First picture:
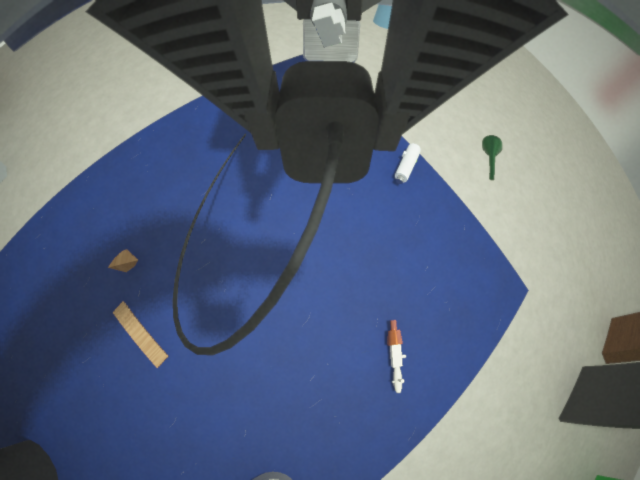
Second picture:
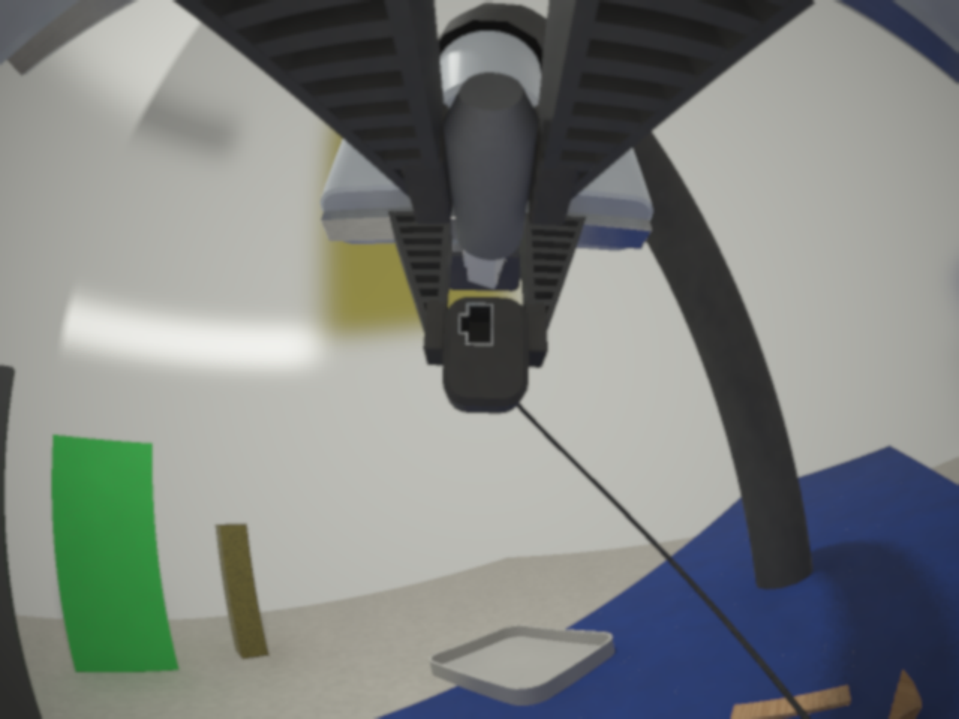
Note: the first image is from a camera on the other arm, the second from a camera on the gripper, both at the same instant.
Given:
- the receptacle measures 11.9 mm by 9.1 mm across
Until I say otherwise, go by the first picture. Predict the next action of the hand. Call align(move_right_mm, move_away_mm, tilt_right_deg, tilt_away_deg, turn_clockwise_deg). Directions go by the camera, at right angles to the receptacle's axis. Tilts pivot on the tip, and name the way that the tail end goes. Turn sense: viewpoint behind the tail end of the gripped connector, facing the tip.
align(1.8, 7.0, -2, 0, -19)
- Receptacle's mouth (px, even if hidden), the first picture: (334, 85)
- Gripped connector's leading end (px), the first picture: (327, 31)
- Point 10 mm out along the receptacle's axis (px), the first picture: (333, 68)
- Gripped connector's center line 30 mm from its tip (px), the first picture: (329, 6)
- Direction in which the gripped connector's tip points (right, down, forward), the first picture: [-0.05, 0.91, -0.41]
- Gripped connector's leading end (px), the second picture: (489, 264)
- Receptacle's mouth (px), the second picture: (479, 323)
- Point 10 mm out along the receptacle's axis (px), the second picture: (480, 311)
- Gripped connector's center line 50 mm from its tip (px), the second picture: (491, 107)
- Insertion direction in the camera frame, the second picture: [-0.01, 0.25, 0.97]
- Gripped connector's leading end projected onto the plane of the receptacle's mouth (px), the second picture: (486, 301)
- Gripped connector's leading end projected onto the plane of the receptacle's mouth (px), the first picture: (327, 65)
